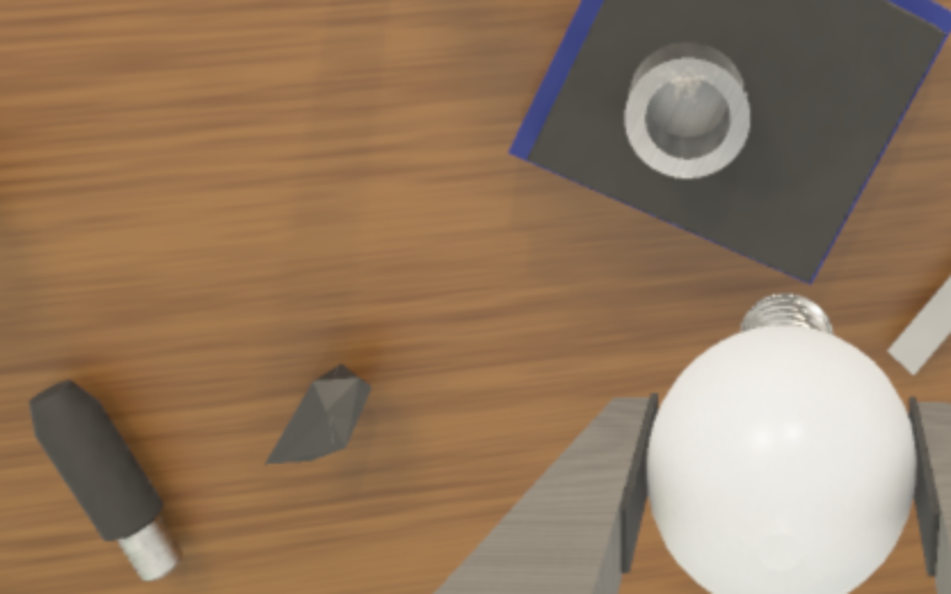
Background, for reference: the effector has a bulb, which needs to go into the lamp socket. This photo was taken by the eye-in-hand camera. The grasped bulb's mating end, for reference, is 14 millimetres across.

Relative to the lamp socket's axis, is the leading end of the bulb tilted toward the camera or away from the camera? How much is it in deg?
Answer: 1° away
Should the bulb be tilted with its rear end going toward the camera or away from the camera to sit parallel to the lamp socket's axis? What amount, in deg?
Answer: 1° away
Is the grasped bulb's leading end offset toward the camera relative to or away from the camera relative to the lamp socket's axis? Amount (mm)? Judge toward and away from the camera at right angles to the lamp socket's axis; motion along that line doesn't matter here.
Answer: 24.0 mm away
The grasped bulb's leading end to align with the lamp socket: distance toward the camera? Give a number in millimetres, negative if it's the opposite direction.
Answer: +24.0
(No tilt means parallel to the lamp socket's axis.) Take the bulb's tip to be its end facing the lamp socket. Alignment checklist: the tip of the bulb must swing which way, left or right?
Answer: left
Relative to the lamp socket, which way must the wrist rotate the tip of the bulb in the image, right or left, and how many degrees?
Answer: Left, 6 degrees
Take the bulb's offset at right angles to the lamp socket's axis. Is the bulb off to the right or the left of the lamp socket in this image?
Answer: The right
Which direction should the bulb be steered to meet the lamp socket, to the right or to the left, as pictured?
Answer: It should be steered to the left.
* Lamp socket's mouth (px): x=688, y=119
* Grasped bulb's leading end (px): x=785, y=334
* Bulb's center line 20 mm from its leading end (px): x=783, y=406
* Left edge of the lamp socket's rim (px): x=645, y=124
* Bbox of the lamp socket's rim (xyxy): [645, 77, 730, 159]
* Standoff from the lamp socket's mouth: 39.2 mm
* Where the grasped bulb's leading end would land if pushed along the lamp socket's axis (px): x=765, y=235
